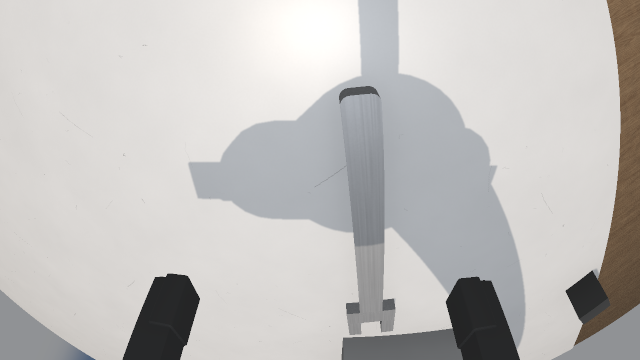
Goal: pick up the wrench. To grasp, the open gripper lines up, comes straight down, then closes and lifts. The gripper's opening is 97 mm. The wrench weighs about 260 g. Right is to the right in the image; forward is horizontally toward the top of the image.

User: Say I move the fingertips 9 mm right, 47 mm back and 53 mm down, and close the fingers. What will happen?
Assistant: It's held firmly, and lifts cleanly.

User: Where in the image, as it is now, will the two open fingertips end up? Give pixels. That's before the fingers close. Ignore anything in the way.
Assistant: (257, 261) and (418, 262)

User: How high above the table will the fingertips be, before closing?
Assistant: 5 mm
